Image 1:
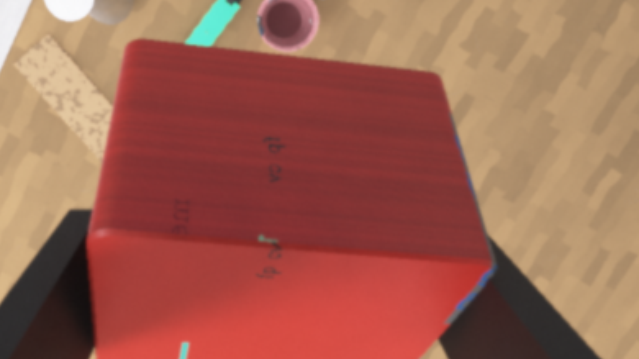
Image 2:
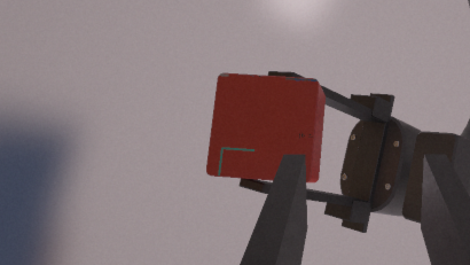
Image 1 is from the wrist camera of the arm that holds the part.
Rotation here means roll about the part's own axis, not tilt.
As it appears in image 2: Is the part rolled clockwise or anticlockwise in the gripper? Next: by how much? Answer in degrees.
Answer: 8° anticlockwise

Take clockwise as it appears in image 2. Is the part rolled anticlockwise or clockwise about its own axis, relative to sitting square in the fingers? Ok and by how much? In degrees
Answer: 8° anticlockwise

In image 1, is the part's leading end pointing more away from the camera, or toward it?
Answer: away
